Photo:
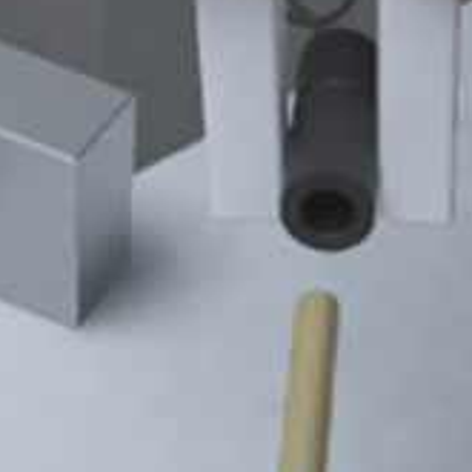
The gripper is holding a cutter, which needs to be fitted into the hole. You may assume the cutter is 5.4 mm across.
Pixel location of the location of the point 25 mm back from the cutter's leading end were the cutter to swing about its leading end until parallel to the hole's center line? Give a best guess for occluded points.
[303, 455]

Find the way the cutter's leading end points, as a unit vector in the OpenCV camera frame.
[0.02, -0.76, 0.64]

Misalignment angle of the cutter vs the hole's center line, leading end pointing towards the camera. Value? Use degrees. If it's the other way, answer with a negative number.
0

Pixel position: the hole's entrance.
[327, 213]

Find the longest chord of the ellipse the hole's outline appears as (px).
55 px

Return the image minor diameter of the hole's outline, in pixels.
44 px

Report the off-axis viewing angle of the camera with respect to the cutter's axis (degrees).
41°

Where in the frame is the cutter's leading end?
[318, 303]

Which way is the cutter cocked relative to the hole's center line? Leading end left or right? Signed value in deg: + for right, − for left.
0

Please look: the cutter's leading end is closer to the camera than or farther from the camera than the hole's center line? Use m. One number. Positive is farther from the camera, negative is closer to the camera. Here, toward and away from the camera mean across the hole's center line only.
-0.0008

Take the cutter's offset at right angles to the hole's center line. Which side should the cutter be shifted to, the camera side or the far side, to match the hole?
The far side, 0.8 mm.

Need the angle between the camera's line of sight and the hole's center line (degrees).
37°

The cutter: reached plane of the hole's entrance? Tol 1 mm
no

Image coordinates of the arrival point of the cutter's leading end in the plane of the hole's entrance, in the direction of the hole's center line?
[327, 208]
